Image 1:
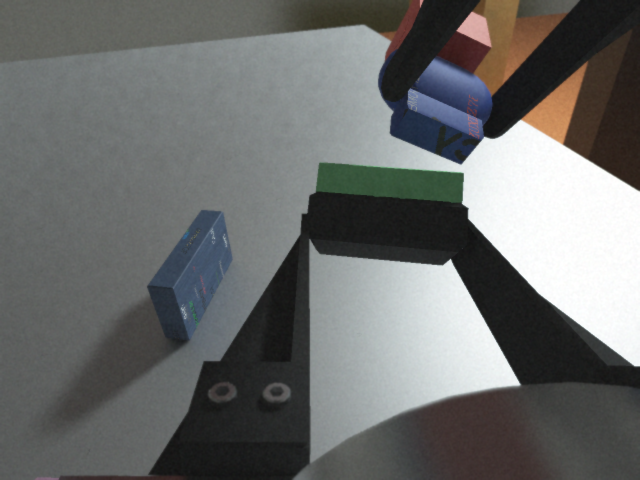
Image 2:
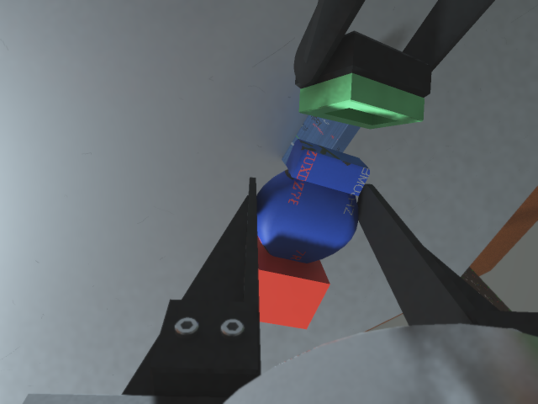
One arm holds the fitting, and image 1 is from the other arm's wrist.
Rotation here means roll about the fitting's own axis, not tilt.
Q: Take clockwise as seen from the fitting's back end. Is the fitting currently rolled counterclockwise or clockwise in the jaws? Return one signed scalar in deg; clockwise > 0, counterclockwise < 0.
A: 6
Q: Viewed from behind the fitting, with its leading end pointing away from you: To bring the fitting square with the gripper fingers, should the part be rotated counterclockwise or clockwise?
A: counterclockwise
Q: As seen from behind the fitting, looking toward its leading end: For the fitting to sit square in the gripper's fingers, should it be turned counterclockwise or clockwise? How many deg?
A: 6° counterclockwise
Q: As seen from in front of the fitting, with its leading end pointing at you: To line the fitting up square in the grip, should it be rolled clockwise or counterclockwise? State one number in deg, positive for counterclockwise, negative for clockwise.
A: -6
